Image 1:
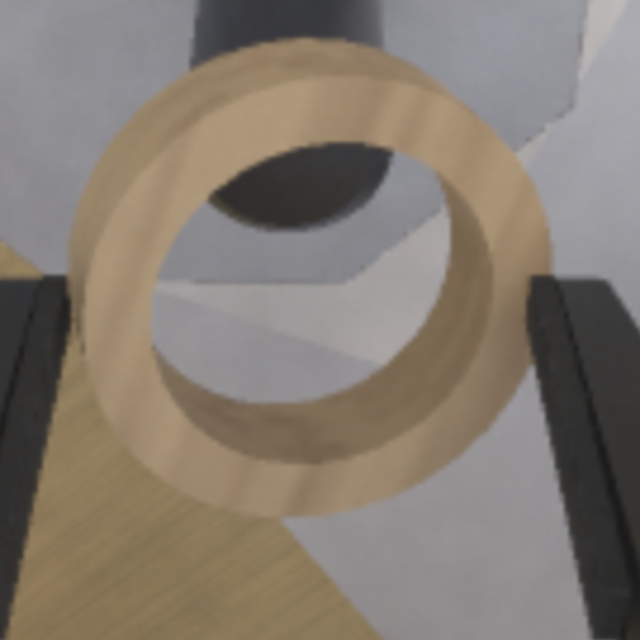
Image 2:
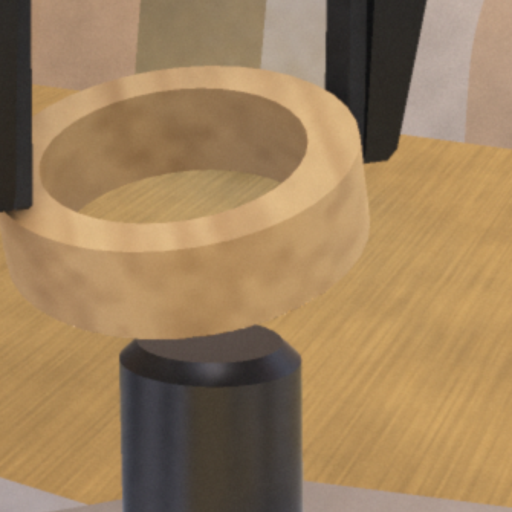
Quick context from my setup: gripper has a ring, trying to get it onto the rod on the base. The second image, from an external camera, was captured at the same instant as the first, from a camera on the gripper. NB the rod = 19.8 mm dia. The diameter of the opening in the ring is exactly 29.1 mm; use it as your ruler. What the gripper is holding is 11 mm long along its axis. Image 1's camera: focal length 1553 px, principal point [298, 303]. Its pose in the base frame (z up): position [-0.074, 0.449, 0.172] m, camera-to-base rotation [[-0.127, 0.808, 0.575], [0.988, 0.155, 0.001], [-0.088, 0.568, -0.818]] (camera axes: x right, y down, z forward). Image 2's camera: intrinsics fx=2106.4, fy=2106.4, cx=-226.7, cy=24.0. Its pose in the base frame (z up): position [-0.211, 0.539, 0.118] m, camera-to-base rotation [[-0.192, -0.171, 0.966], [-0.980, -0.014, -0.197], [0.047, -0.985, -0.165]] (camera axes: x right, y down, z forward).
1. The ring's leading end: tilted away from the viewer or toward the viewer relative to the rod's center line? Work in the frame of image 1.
Away
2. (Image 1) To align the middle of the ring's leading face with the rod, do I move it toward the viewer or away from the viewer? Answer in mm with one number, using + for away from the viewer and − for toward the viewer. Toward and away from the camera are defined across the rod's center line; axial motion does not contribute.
-3.8
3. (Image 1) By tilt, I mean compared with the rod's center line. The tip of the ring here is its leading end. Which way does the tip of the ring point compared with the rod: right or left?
Left
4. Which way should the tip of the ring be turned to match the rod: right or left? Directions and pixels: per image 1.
Right
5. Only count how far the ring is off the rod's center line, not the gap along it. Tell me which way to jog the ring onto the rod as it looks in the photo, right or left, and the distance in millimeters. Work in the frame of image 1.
Left, 0.7 millimeters
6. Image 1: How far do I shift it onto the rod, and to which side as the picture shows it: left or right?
0.7 mm to the left
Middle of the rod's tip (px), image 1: [287, 156]
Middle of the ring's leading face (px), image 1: [294, 258]
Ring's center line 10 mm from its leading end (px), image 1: [323, 306]
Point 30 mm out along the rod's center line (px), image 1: [285, 362]
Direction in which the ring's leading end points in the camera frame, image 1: [-0.24, -0.42, 0.88]
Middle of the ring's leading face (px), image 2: [185, 237]
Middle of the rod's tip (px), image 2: [209, 340]
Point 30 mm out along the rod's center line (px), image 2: [204, 72]
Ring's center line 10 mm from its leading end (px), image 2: [172, 159]
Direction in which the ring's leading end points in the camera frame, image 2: [0.22, 0.89, 0.40]
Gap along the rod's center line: 10.9 mm
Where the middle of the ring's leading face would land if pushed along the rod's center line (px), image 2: [186, 331]
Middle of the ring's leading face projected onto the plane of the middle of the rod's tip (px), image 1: [294, 191]
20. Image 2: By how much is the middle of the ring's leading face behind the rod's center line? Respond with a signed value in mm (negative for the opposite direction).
3.0
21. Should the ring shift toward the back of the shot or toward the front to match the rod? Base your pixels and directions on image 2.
Toward the front
